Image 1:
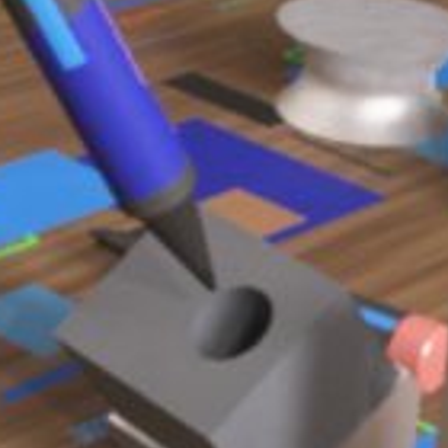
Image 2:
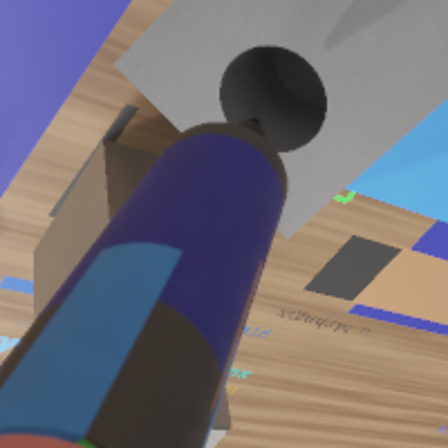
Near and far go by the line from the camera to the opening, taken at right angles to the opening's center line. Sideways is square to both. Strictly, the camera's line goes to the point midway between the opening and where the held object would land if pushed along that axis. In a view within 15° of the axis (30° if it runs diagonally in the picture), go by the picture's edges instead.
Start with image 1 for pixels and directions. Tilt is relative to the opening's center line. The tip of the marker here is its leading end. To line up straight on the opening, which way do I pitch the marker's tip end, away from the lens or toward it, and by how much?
Away from the lens, 10.2°
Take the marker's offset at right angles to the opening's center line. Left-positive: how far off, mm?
-1 mm
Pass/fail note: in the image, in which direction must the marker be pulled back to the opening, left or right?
Left
